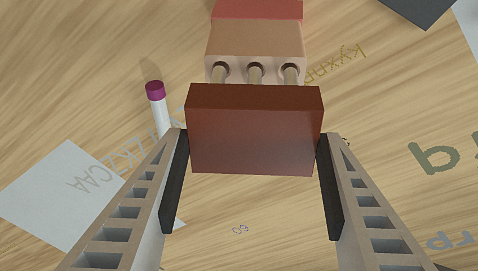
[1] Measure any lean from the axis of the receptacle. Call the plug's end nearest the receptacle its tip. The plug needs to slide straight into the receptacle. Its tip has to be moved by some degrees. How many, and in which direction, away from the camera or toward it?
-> 3.0 degrees, toward the camera.
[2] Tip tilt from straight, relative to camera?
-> 3.0° away from the camera.
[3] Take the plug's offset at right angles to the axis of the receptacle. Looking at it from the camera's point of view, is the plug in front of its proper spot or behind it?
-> front
